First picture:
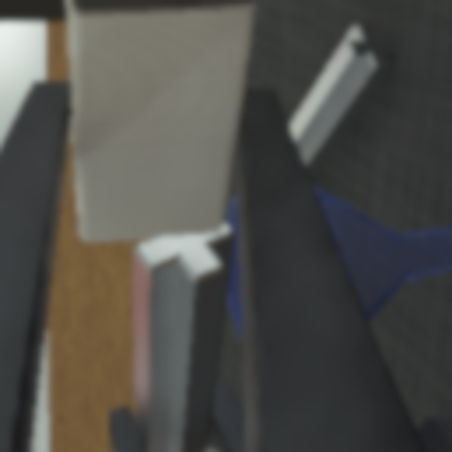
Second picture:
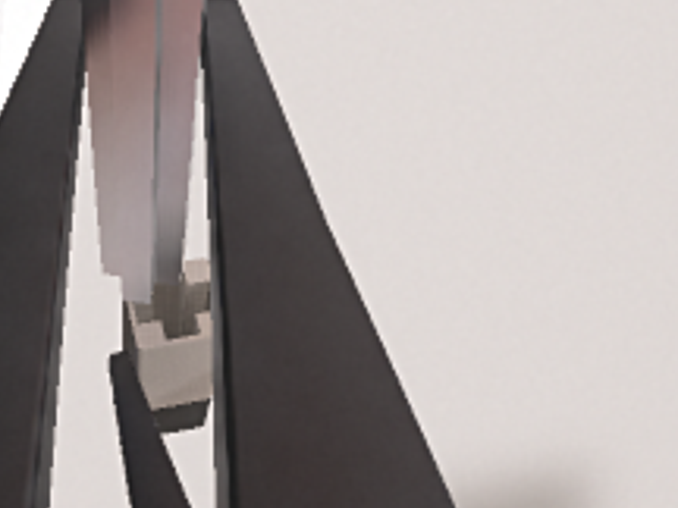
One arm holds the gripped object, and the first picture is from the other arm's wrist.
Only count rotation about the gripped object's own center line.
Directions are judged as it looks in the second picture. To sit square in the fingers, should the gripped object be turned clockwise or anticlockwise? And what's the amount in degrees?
Anticlockwise, 9°
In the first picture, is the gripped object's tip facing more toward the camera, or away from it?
Toward
